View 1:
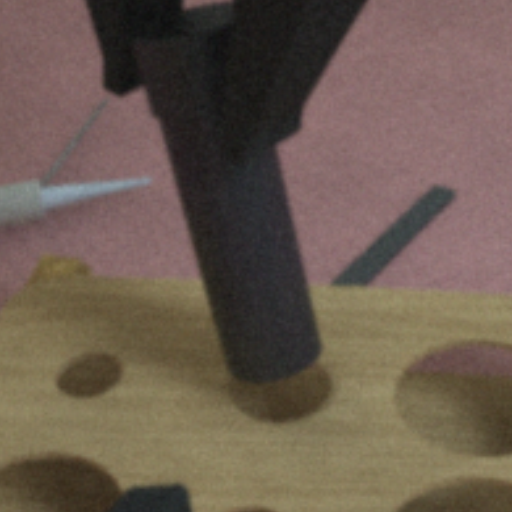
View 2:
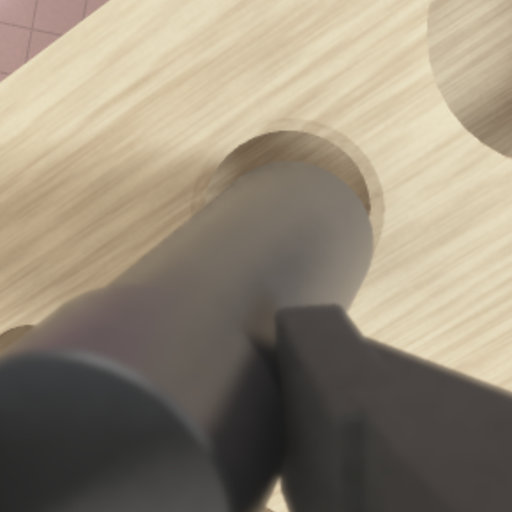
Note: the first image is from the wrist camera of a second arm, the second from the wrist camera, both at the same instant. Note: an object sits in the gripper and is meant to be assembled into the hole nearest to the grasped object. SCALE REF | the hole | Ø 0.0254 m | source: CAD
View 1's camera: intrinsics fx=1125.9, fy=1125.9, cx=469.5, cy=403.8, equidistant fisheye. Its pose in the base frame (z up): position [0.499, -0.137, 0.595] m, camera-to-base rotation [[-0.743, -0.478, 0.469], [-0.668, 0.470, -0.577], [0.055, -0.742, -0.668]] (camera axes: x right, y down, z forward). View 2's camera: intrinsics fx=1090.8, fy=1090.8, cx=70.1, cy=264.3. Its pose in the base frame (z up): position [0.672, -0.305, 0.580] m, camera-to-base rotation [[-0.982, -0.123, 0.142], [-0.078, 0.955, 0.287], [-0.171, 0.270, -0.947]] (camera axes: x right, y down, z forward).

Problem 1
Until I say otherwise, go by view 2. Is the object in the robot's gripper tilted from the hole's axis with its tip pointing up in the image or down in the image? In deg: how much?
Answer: 1° up

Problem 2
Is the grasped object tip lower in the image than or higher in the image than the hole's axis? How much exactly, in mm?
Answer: 2 mm lower

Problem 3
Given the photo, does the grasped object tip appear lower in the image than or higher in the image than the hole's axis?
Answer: Lower

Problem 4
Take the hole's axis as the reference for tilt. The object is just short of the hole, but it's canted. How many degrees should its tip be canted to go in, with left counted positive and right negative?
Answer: +13°

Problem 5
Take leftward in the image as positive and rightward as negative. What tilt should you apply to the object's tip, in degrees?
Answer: 13°
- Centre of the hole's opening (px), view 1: [280, 384]
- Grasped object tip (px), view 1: [274, 355]
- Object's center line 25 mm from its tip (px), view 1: [250, 263]
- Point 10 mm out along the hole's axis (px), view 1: [278, 353]
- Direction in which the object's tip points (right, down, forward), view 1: [0.13, 0.81, 0.57]
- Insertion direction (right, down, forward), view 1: [-0.05, 0.74, 0.67]
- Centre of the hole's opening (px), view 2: [286, 213]
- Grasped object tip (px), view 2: [290, 241]
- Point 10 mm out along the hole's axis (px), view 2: [287, 228]
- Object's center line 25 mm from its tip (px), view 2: [249, 291]
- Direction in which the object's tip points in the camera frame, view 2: [0.38, -0.27, 0.88]
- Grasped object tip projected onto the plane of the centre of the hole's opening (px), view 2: [288, 223]
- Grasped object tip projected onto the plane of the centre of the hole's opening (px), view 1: [276, 388]

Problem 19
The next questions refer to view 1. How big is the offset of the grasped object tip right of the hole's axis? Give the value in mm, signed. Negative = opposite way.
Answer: -1
